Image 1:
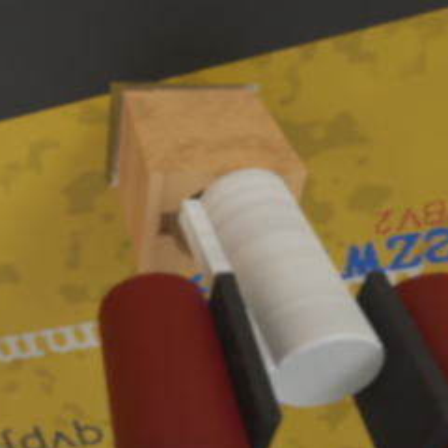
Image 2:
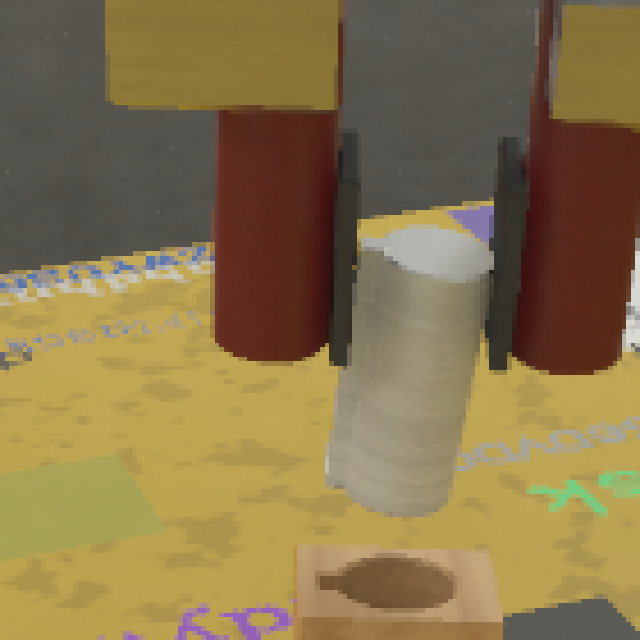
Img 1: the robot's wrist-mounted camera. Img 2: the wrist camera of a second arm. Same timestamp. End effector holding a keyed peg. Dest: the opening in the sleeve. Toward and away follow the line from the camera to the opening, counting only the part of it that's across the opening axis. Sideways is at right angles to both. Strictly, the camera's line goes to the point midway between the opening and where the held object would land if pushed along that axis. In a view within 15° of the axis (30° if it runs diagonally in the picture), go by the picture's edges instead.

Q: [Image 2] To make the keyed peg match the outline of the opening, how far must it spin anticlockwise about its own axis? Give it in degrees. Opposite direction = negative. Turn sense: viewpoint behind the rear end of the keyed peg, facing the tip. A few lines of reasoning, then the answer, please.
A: Across its tip, its midline runs from [332, 481] to [457, 497]
Matched to the opening, that would run from [332, 482] to [457, 496]
So it's rolled about 1° clockwise
So: 1
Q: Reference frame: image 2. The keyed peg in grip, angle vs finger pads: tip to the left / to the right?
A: Left
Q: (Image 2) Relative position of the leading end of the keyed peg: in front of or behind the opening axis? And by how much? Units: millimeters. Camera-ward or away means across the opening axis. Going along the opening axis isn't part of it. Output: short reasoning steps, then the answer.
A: Image 2: tip at [395, 489], opening at [397, 582]
Image 1: tip at [239, 204], opening at [218, 225]
Let g be the gap along the axis, d the offset away from image 2's camera, and s the offset to the right in image 2
s ≈ -1.0 mm
In image 2 it looks 11.4 mm out along the axis: 0.9 g + 0.43 d = 11.4
In image 1 it looks -1.7 mm out along the axis: 0.61 g - 0.68 d + 0.41 s = -1.7
Solving: g = 8.2 mm, d = 9.3 mm
So: 9.3 mm behind
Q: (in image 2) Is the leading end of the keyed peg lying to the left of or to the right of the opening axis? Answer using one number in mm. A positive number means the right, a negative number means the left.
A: -1.0
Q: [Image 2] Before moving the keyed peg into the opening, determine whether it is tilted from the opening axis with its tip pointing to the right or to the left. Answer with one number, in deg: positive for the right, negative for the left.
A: -6
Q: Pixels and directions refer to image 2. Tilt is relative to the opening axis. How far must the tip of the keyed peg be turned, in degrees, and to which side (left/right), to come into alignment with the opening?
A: 6 degrees, right
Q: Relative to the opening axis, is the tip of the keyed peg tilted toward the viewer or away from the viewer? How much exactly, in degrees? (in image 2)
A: 7° away
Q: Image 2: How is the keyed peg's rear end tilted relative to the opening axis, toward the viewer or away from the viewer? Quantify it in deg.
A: 7° toward
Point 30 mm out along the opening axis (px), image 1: [272, 352]
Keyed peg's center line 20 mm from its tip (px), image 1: [290, 303]
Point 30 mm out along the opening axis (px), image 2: [413, 345]
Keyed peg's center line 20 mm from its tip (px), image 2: [422, 342]
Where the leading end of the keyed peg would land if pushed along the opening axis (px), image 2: [391, 550]
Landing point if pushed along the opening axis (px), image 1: [226, 176]
